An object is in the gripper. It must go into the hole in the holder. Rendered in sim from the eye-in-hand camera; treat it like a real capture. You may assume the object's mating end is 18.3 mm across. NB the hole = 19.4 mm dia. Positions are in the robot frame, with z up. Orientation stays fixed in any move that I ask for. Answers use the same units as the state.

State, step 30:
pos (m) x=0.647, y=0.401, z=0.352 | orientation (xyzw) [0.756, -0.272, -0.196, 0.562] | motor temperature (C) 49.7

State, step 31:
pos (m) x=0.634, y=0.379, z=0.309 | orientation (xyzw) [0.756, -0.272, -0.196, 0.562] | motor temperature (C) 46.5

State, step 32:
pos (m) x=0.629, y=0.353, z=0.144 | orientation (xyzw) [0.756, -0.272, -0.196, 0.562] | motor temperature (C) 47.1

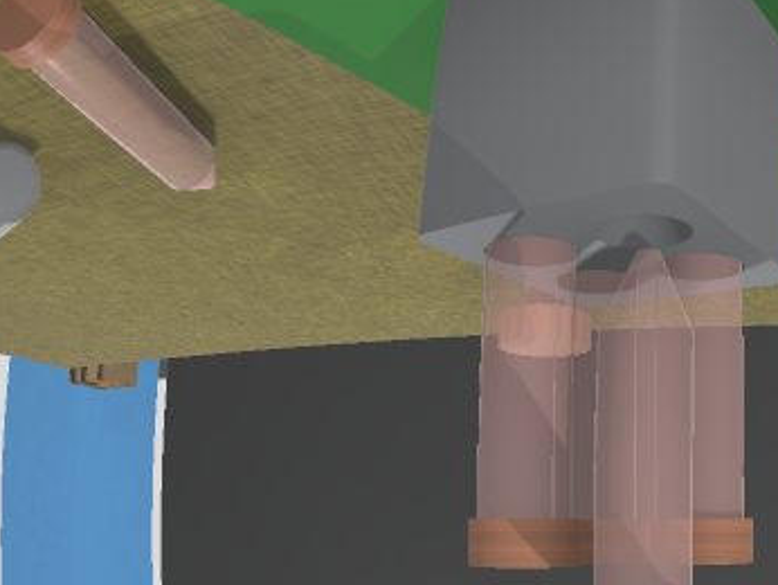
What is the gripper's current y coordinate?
0.353
